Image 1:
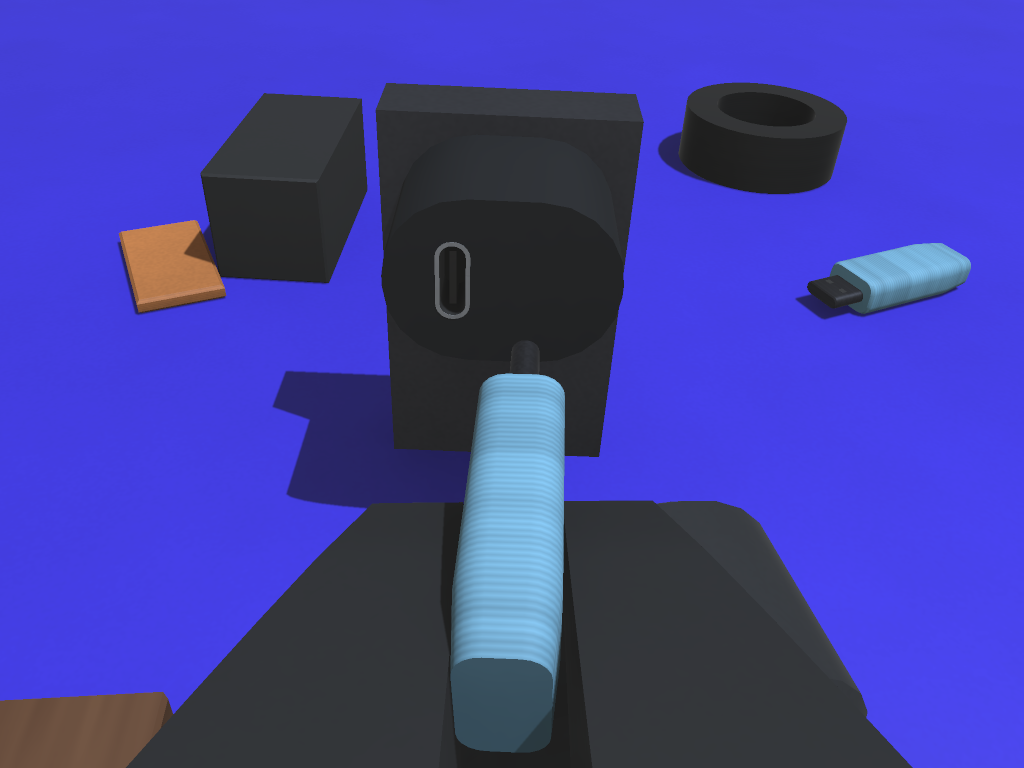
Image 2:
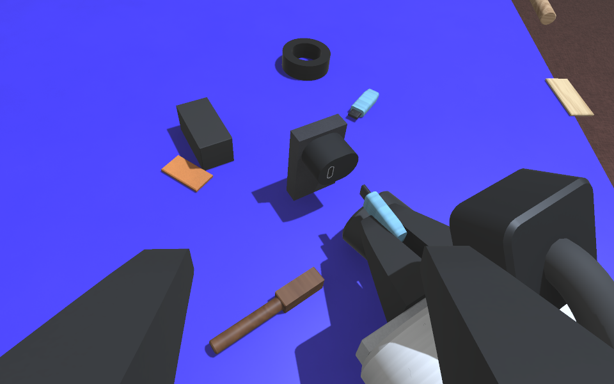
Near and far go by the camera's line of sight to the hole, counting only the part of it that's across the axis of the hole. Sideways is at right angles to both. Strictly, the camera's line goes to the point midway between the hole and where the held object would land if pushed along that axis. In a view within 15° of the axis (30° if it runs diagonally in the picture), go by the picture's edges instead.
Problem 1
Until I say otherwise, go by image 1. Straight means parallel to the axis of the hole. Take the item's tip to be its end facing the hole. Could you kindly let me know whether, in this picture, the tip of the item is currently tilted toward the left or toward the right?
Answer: The tip is tilted toward the right.
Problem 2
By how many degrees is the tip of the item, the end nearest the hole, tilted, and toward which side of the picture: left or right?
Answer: 2.1° to the right
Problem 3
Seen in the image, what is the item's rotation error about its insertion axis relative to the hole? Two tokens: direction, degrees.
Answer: anticlockwise 2.7
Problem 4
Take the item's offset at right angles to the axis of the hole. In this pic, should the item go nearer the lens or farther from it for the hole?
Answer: Farther
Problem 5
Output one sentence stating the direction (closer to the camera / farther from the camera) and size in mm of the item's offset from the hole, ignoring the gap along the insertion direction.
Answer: The item is 1.3 mm closer to the camera.
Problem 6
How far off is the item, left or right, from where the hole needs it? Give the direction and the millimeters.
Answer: 8.0 mm right
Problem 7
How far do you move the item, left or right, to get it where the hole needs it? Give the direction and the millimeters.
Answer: 8.0 mm left
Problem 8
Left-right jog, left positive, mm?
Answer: 8.0 mm
